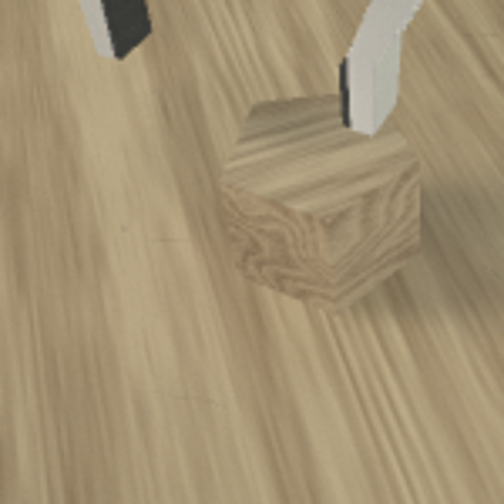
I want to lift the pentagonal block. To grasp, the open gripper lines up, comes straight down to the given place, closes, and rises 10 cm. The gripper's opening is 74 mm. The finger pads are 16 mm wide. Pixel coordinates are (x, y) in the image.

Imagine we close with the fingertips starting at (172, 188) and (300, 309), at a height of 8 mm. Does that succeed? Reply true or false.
false
